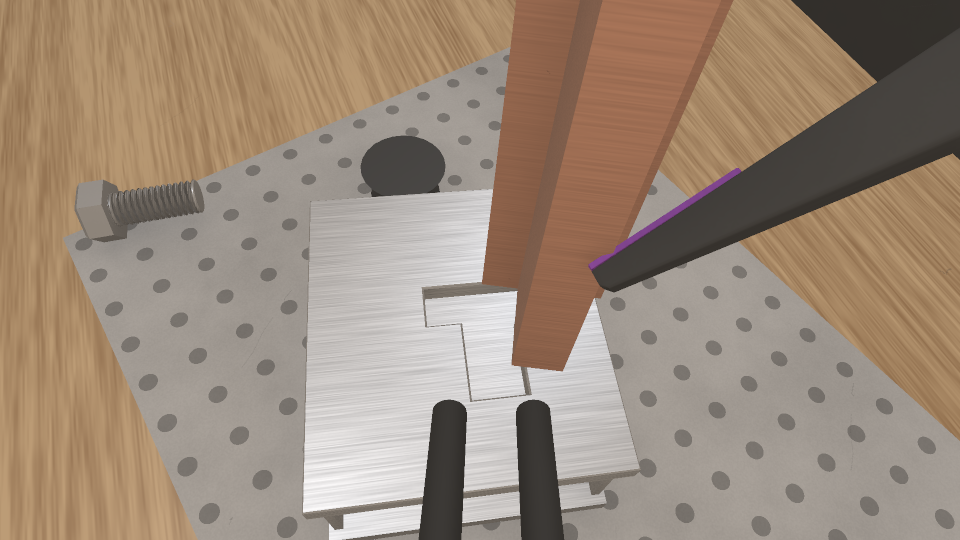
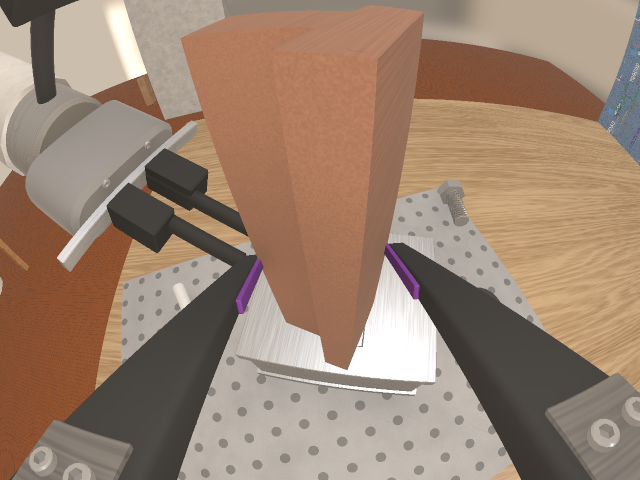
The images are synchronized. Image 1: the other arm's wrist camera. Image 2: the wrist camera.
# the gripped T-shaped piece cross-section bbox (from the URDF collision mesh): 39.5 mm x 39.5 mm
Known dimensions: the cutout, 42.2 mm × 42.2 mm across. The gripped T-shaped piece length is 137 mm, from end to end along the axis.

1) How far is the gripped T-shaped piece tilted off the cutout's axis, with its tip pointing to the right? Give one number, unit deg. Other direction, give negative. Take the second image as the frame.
0
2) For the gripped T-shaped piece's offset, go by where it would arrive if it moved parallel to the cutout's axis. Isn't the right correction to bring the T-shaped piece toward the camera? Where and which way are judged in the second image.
No
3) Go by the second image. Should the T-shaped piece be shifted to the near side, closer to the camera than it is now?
No
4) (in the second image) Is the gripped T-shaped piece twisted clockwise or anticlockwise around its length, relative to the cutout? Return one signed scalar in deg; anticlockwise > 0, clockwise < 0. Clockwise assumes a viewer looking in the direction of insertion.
-13
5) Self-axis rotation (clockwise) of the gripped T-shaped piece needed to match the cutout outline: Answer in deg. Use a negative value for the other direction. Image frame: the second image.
-13
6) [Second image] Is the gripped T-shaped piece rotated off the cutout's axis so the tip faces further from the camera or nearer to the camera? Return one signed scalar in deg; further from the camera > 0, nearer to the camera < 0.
1
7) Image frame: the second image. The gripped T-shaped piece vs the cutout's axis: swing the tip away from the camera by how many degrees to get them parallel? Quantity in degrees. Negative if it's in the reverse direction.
-1
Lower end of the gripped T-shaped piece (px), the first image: [540, 312]
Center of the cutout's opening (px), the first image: [491, 336]
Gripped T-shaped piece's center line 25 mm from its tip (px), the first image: [552, 269]
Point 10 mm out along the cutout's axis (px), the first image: [493, 323]
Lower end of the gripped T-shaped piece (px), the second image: [325, 323]
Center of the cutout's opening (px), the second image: [330, 307]
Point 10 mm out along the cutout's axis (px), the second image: [329, 300]
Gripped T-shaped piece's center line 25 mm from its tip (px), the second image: [323, 303]
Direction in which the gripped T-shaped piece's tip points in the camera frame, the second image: [0.04, 0.58, 0.81]
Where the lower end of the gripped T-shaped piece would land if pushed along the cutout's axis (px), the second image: [327, 331]
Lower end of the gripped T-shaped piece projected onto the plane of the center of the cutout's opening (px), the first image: [535, 330]
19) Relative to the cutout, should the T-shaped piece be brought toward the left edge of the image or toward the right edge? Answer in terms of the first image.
It should be brought toward the left edge.
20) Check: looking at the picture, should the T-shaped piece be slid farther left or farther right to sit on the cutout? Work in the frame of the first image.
Farther left
